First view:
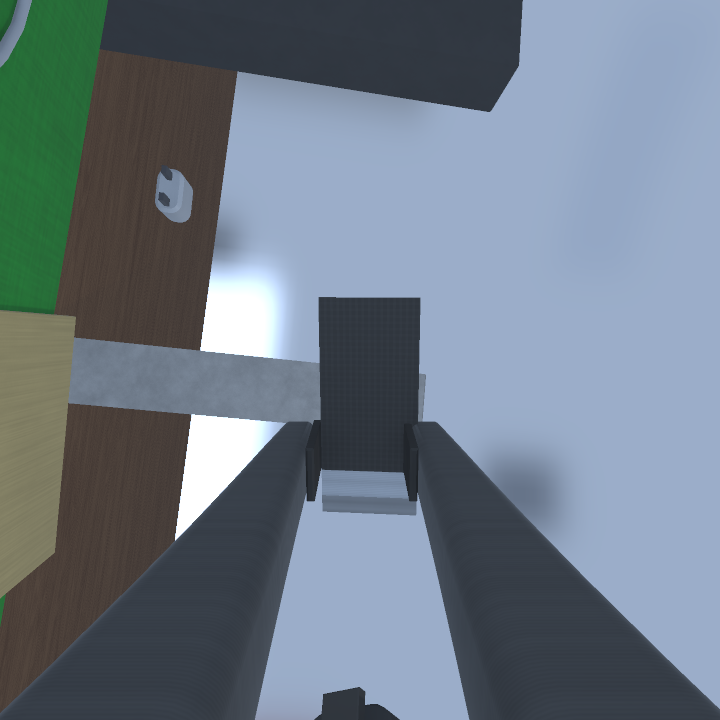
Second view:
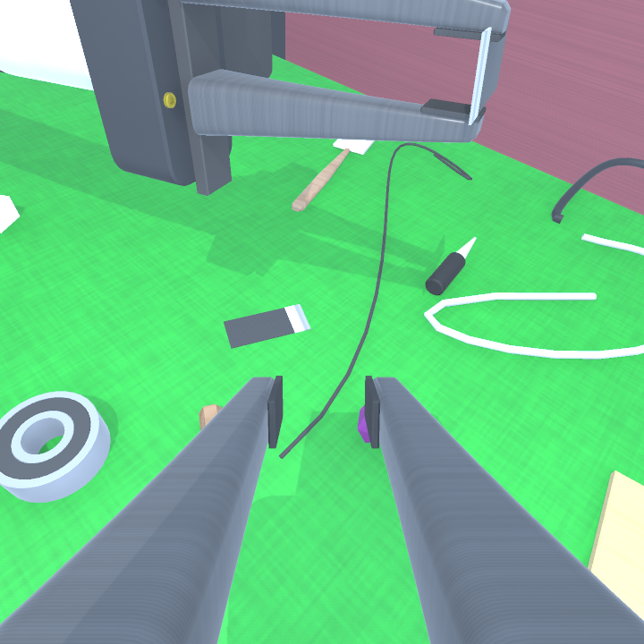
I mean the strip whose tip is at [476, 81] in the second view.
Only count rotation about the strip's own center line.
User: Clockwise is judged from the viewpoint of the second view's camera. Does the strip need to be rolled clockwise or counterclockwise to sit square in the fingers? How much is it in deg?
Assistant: Clockwise, 5°
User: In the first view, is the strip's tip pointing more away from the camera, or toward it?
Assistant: Away
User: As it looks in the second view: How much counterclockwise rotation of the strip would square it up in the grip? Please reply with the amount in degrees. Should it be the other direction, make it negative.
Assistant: -5
